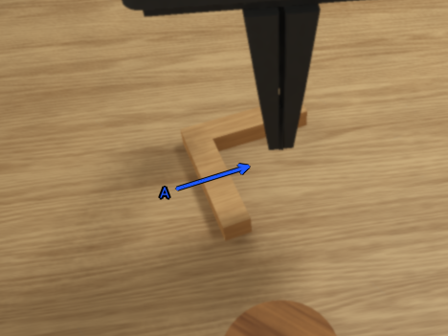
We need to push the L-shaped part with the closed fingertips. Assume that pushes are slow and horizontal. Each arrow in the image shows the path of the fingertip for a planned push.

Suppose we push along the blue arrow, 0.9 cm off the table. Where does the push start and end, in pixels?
From [177, 188] to [247, 166]

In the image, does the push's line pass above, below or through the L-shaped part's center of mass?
Below it

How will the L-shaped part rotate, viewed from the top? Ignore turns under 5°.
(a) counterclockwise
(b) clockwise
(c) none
a
